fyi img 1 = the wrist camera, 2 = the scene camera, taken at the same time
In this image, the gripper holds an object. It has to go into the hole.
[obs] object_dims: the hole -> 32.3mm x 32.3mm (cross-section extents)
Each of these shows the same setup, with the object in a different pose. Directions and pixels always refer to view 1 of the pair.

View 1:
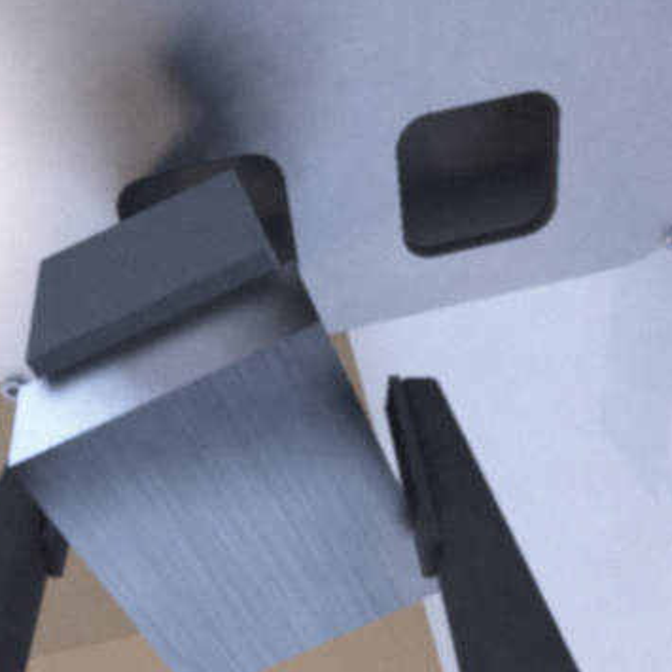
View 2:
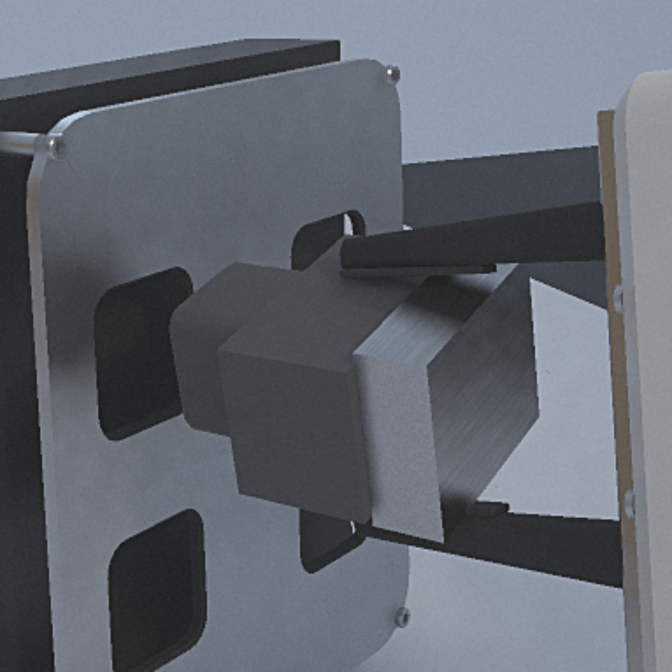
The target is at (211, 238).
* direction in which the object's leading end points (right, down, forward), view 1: [-0.15, -0.44, 0.89]
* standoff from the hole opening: 17.1 mm

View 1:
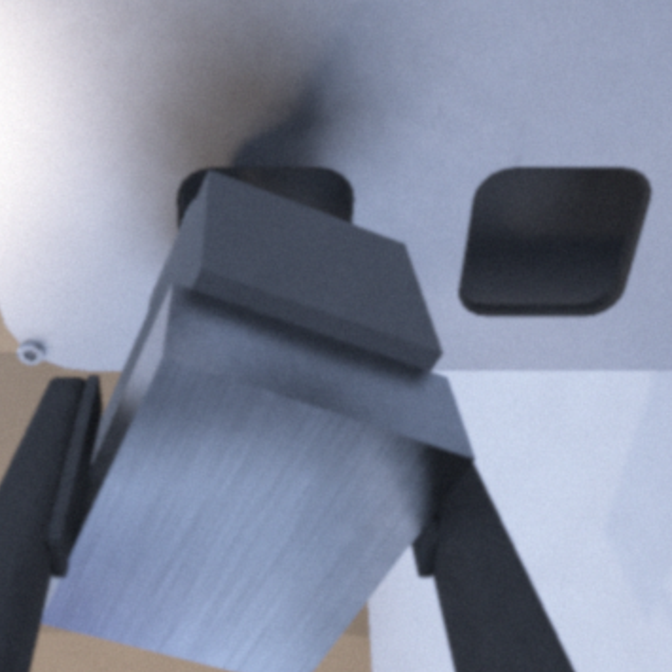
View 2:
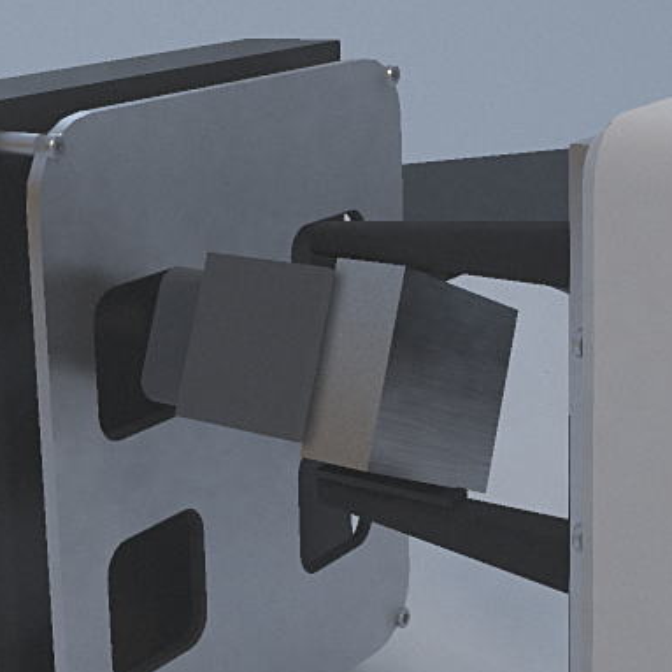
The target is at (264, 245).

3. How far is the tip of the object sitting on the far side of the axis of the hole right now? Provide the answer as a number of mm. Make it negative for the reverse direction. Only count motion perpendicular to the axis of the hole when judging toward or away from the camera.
-0.6
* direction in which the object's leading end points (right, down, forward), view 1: [0.00, -0.50, 0.86]
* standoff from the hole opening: 11.5 mm

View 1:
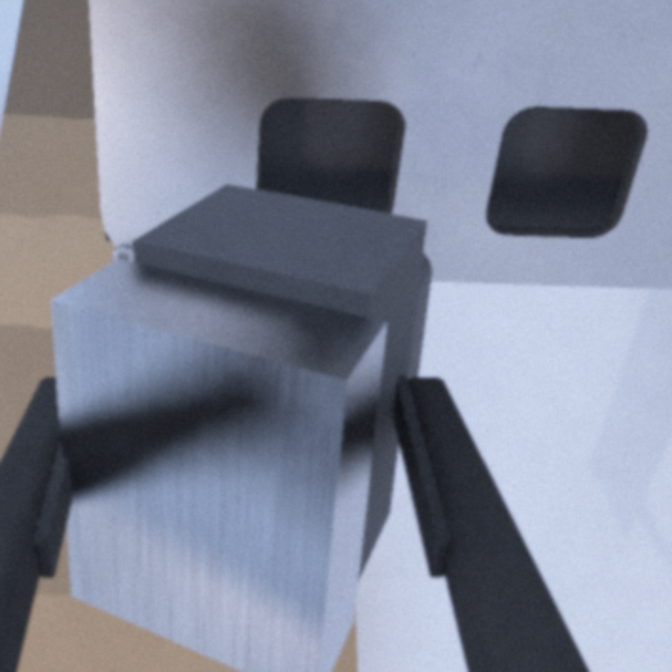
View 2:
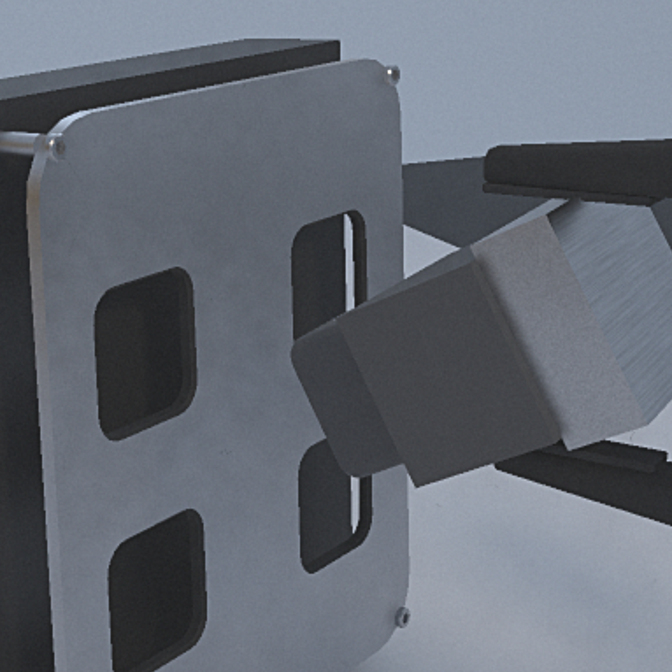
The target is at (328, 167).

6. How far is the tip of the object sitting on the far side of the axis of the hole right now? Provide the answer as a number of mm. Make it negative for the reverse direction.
+3.2
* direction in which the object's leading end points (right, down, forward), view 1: [0.44, -0.34, 0.83]
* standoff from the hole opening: 53.4 mm

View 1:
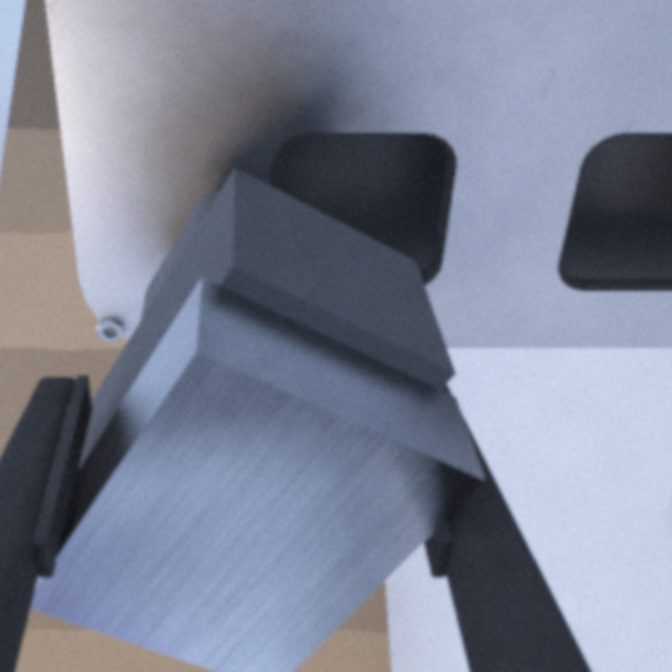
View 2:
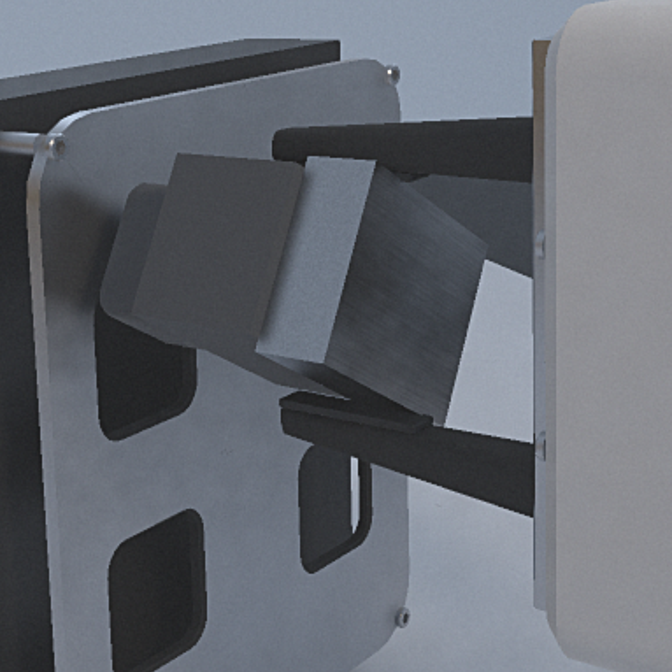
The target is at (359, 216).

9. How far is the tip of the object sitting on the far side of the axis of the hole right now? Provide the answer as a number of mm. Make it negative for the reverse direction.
+4.2
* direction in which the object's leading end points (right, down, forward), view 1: [0.00, -0.50, 0.86]
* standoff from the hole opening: 8.9 mm
